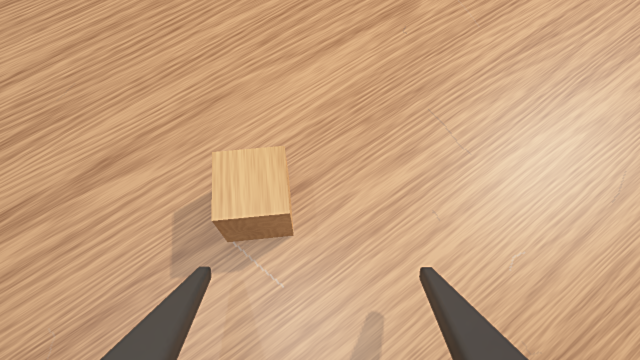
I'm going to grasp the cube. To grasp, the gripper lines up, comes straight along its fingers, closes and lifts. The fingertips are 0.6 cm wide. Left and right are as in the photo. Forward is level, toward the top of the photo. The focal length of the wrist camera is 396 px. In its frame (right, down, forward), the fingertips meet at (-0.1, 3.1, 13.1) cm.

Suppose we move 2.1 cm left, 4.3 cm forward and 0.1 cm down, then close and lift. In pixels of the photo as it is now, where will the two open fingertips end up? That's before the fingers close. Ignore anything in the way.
(168, 159) and (351, 160)

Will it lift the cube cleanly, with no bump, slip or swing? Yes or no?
Yes

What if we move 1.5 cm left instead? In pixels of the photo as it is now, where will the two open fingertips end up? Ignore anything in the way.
(166, 272) and (375, 272)
